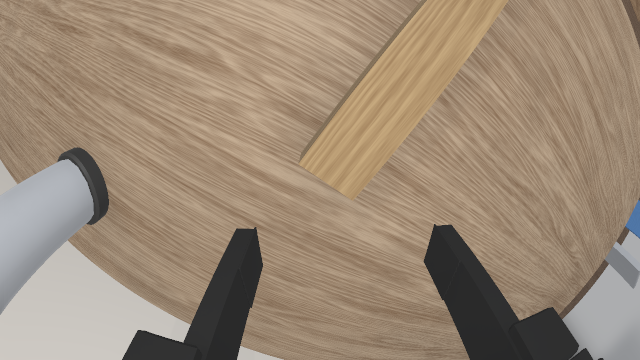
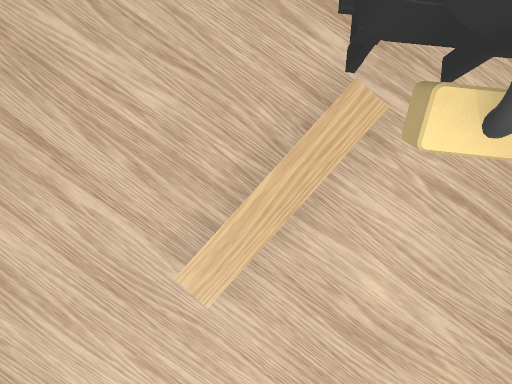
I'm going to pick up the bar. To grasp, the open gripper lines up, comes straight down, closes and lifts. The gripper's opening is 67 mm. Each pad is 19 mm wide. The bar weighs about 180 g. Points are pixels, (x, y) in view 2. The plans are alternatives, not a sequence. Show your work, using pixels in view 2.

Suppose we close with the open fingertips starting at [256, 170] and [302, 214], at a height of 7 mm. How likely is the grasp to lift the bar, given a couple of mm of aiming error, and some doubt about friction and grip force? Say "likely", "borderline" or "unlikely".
Way in: clear.
The fingers overlap it by 18 mm from their tips.
Width at the pads: 44 mm
Once gripped, the pads press on it head-on.
Weight: about 180 g
Center of mass: [281, 192], 1 mm horizontally from the middle of where it's gripped
The pads can hold that.
Answer: likely

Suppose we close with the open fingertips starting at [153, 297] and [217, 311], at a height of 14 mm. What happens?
Way in: clear.
The fingers overlap it by 11 mm from their tips.
They only catch its edge, so the first finger pushes it aside.
Answer: A finger catches its edge, and pushes it aside.

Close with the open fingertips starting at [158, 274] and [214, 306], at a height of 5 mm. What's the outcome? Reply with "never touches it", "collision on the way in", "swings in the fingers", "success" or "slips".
Way in: clear.
The fingers overlap it by 21 mm from their tips.
They meet a corner or a slope.
That's too steep for friction to hold.
Answer: slips

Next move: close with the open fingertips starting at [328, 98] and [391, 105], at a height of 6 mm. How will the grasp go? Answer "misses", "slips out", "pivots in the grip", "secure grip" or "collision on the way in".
Way in: clear.
The fingers overlap it by 19 mm from their tips.
They meet a corner or a slope.
That's too steep for friction to hold.
Answer: slips out

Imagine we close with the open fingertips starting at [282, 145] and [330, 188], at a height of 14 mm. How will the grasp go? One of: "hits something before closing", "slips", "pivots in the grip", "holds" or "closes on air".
Way in: clear.
The fingers overlap it by 11 mm from their tips.
Width at the pads: 43 mm
Once gripped, the pads press on it head-on.
Weight: about 180 g
Center of mass: [281, 192], 37 mm horizontally from the middle of where it's gripped
The pads can hold that.
Answer: holds
